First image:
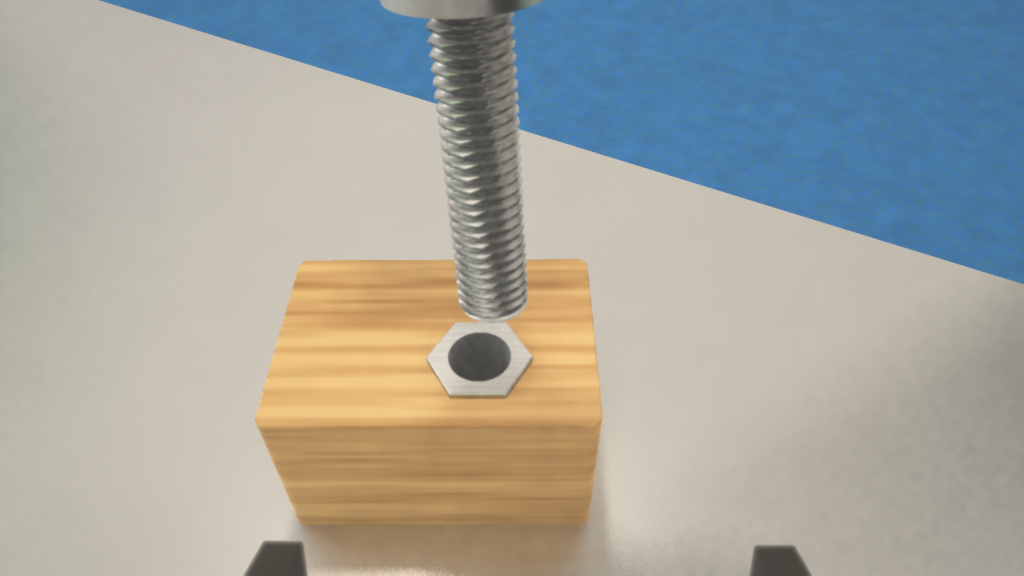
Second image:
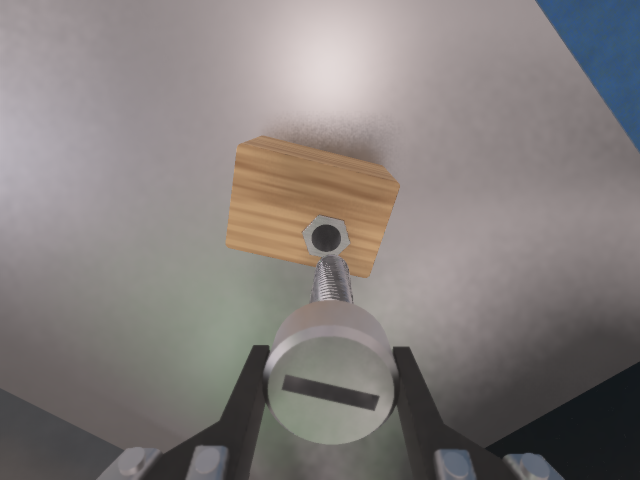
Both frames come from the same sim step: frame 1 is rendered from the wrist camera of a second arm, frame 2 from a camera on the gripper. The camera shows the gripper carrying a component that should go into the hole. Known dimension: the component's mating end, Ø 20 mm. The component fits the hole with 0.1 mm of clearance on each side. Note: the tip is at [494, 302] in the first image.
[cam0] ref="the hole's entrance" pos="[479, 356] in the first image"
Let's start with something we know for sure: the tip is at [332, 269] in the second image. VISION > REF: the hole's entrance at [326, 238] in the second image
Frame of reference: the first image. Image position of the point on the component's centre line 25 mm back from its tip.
[487, 227]
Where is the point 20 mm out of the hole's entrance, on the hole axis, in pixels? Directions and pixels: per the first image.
[477, 313]
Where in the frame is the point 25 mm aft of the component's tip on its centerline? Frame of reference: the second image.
[331, 285]
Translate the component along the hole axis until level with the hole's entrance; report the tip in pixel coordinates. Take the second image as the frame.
[331, 248]
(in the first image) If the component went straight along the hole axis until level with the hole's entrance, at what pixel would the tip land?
[496, 371]
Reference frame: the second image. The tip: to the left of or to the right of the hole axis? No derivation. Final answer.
Right
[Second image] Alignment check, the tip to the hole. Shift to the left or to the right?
Left
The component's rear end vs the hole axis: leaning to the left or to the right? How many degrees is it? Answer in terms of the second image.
1° left
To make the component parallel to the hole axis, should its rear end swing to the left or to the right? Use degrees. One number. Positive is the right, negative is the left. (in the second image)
1
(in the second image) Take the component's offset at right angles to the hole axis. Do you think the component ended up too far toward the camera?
No
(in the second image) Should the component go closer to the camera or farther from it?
Closer
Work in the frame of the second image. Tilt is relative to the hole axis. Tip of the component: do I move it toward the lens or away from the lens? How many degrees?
Toward the lens, 10°
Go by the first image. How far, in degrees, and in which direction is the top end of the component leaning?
2° to the left
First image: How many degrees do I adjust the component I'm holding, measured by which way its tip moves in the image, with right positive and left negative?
-2°
